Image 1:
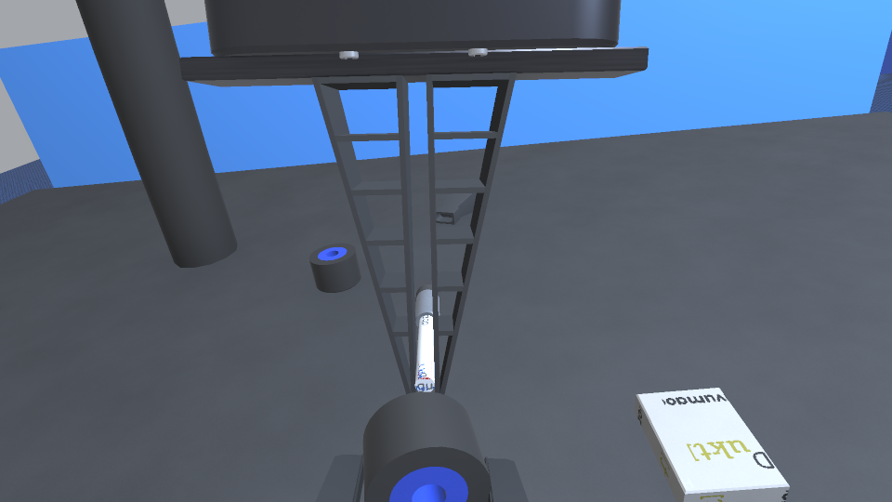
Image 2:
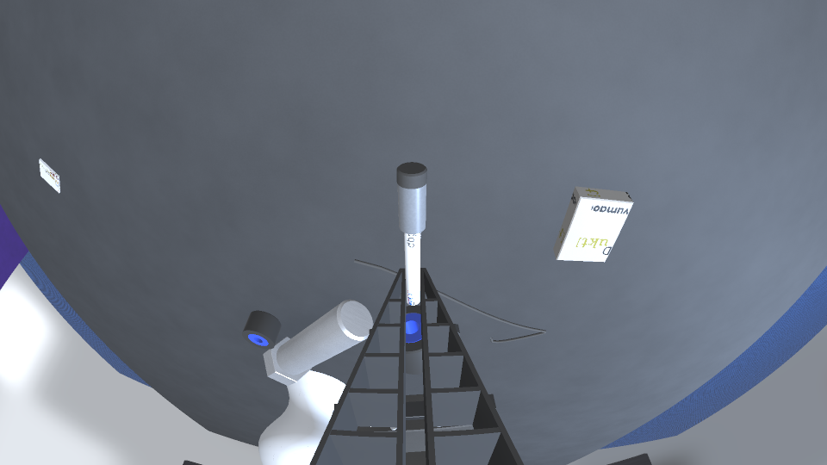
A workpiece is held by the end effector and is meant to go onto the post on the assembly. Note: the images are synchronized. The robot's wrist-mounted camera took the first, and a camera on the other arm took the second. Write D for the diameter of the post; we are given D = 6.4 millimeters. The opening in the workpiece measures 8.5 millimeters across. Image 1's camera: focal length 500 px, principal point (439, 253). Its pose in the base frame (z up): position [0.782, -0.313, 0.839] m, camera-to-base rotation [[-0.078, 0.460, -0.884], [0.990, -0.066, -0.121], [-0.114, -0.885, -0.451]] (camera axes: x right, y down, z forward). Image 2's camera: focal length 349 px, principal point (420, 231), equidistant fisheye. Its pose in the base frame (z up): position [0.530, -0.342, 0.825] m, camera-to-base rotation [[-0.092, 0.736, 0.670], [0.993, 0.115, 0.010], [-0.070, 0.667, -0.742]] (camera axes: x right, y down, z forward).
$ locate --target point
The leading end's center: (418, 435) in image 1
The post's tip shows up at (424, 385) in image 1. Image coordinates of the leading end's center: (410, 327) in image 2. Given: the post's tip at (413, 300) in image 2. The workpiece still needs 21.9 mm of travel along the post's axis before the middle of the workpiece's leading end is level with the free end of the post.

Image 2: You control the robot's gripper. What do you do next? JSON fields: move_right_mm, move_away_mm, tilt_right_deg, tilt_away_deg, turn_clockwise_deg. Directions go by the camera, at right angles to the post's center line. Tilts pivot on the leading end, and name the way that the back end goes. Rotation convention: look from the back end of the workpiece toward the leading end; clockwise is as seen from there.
{"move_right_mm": 1.3, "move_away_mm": -1.1, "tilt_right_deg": -9, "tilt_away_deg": 0, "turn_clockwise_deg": 0}

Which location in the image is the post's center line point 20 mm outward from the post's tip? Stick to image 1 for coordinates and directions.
(423, 427)

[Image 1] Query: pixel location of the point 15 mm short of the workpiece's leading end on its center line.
(425, 476)

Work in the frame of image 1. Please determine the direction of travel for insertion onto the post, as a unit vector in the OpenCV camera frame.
[0.00, -0.37, 0.93]

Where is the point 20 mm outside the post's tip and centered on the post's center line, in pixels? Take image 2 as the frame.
(413, 326)

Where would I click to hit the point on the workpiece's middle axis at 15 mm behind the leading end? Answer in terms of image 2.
(415, 343)

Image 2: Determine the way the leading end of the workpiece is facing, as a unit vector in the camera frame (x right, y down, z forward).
[-0.15, -0.79, -0.60]

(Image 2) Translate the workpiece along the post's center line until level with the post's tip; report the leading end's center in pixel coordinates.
(410, 298)

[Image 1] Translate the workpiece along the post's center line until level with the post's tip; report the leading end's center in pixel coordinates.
(420, 388)
